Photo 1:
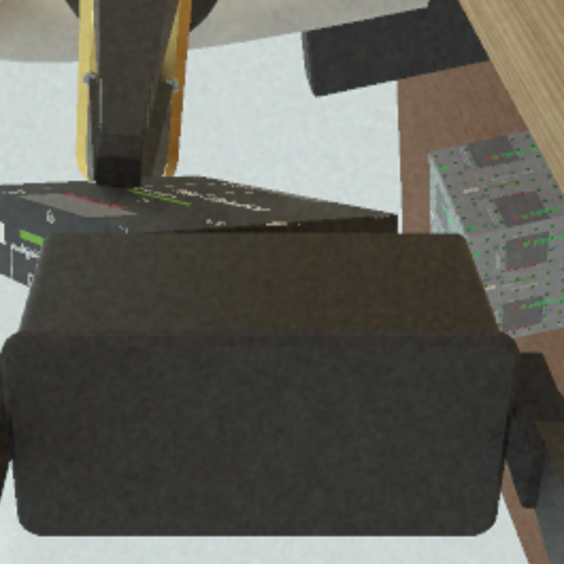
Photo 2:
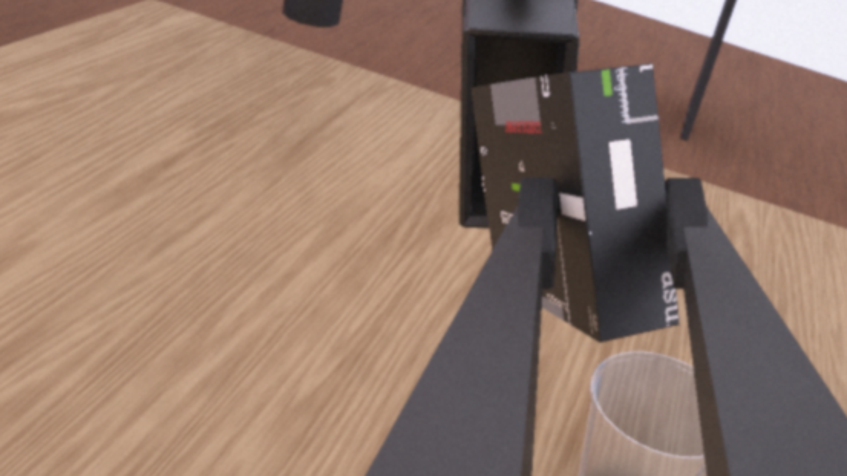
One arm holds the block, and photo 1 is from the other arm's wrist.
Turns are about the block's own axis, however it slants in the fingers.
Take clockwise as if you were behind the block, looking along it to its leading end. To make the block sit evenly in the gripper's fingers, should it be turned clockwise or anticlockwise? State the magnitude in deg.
7° clockwise

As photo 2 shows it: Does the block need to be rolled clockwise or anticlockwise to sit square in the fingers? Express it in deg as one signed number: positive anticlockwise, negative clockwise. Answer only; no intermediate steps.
-7

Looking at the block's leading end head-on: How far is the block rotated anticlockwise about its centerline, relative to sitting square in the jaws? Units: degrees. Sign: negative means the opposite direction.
-7
